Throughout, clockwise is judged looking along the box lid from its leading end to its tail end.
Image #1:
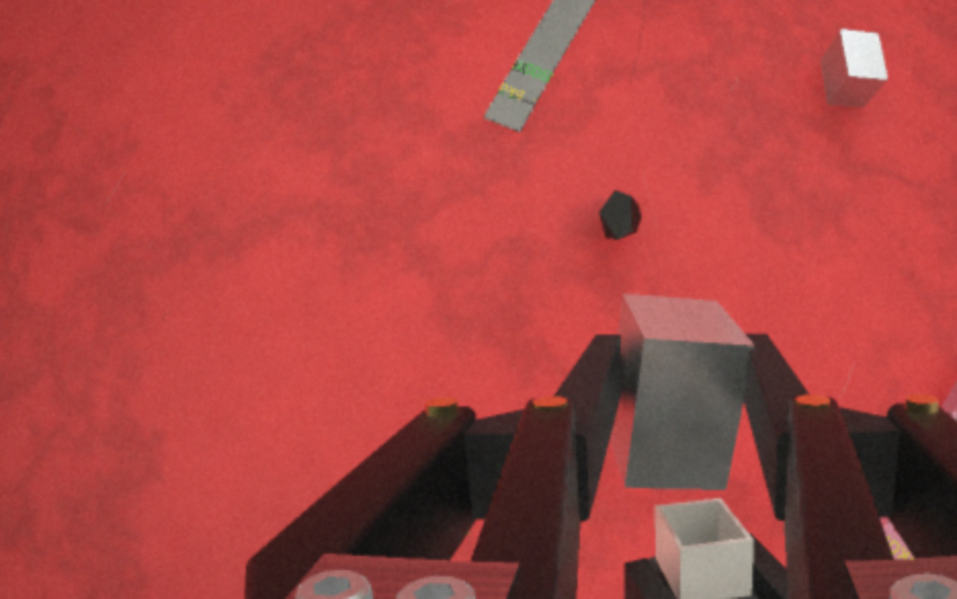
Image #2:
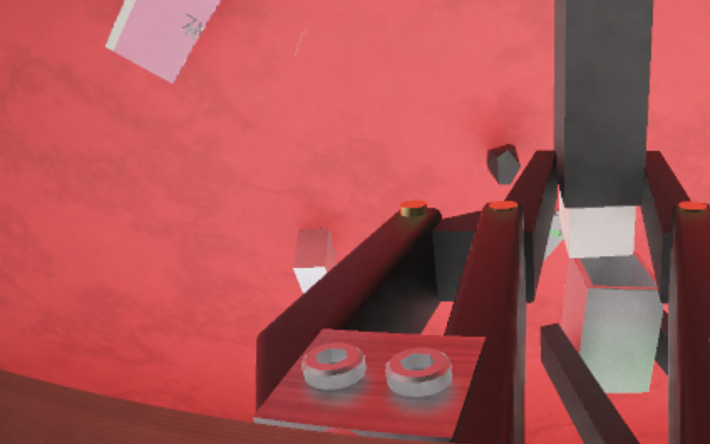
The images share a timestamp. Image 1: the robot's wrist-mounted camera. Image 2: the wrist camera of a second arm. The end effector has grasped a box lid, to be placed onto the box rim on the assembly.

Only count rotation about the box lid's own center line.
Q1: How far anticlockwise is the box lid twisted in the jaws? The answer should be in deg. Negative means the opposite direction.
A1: -12
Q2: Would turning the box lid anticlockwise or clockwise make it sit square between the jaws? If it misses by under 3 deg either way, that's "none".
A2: Anticlockwise
